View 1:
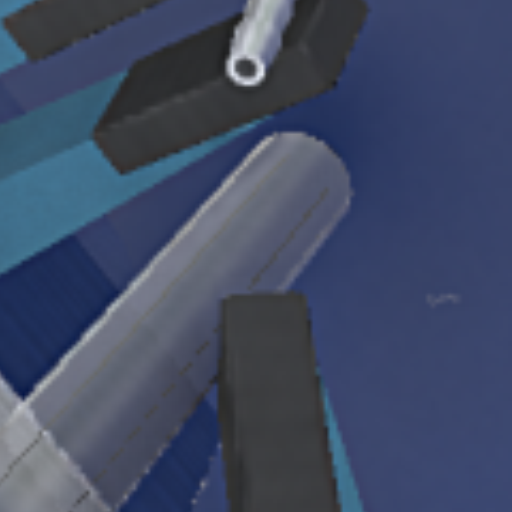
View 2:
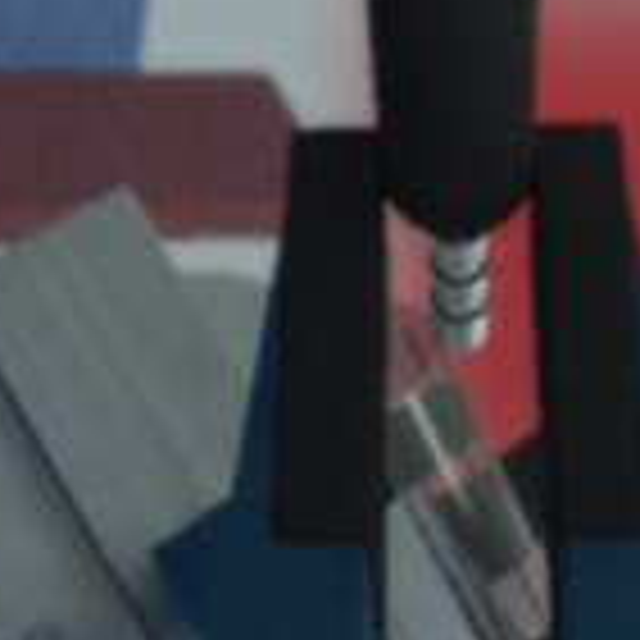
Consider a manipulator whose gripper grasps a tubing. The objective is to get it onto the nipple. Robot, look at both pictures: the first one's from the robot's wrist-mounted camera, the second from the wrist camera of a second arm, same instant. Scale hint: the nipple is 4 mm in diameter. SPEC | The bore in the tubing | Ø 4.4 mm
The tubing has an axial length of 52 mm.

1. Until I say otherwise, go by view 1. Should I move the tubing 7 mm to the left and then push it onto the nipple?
Not yet. Swing the tubing's rear end 12 degrees to the right and 4 degrees away from the viewer, pivoting on its leading end. Then make that move, and push it straight on.
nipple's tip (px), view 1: (246,68)
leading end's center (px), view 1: (300,180)
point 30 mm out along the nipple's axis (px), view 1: (156,293)
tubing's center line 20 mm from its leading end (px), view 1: (195,305)
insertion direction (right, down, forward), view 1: [0.27, -0.49, 0.83]
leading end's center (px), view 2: (384,349)
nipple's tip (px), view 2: (460,329)
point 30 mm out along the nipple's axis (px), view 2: (465,501)
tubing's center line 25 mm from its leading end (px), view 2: (460,502)
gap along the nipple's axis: 12 mm
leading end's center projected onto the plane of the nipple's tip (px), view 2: (377,274)
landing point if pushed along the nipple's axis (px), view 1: (326,100)
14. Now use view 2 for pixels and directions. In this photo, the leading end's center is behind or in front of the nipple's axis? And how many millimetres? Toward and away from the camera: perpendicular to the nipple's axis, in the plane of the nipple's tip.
4 mm behind
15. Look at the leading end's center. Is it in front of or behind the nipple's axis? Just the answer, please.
behind
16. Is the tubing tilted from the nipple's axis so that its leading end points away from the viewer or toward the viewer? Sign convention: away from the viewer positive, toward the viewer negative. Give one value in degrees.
5
